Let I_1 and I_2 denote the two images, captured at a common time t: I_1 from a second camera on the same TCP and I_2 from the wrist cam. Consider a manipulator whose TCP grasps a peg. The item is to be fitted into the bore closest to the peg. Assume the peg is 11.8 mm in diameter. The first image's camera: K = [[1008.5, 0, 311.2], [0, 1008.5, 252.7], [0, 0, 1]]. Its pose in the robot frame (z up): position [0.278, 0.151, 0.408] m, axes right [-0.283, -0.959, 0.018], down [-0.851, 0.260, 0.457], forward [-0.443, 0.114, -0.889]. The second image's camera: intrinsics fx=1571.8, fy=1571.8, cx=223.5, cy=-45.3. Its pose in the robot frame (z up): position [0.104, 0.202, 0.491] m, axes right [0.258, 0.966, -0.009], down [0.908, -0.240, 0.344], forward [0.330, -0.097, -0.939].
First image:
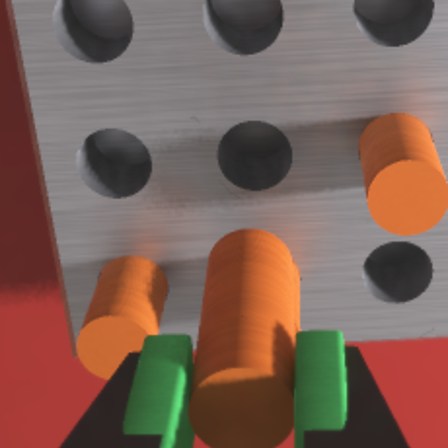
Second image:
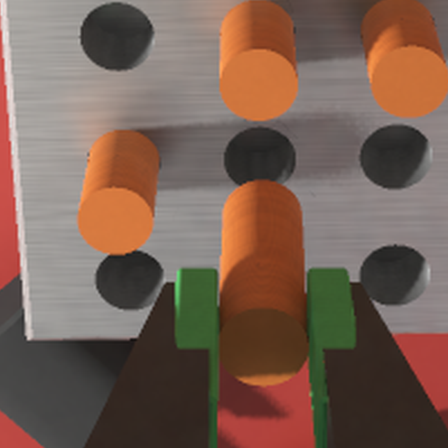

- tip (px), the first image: (250, 266)
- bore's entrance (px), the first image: (254, 156)
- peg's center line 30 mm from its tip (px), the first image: (243, 392)
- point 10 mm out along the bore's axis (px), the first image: (252, 180)
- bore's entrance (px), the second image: (259, 159)
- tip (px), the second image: (262, 215)
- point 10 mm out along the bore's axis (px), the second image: (260, 188)
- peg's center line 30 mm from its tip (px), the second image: (262, 330)
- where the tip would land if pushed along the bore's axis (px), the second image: (260, 131)
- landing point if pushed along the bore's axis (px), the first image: (256, 186)

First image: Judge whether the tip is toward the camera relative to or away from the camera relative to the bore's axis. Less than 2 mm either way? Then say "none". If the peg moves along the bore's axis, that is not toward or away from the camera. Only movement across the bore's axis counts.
away

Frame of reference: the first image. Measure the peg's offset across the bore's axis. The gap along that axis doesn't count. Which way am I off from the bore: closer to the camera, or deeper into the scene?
Deeper into the scene.

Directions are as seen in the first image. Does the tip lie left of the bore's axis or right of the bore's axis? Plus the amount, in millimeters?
right, 0.6 mm

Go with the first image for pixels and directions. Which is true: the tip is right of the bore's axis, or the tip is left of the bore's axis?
right

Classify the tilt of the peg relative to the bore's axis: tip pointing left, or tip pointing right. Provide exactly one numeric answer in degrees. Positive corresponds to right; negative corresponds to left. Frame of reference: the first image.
-1
